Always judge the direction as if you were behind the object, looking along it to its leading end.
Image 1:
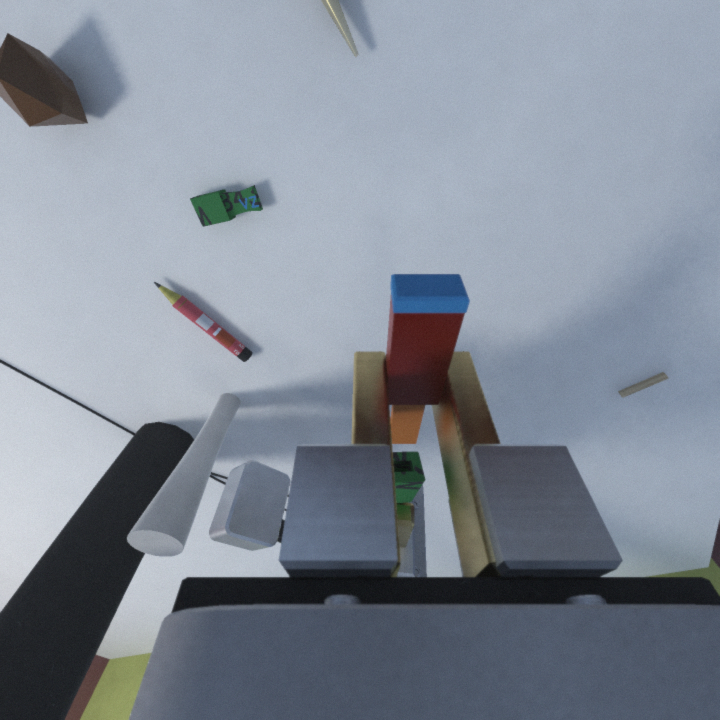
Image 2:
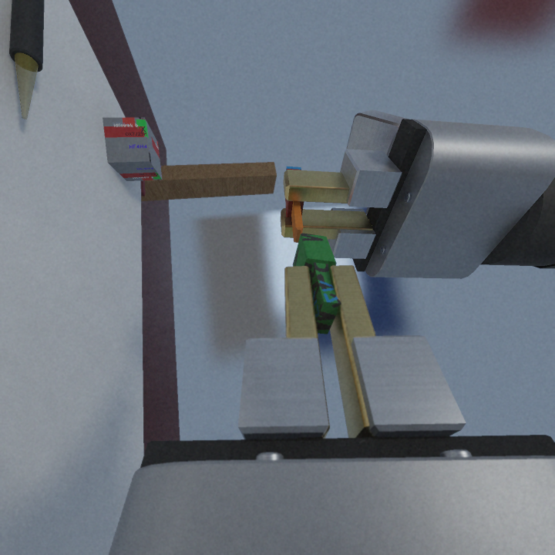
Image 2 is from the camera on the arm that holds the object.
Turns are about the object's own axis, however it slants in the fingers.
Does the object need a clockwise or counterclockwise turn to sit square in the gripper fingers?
Counterclockwise
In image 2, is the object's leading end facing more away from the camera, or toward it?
Away
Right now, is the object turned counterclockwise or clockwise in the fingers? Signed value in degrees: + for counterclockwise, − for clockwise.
-11
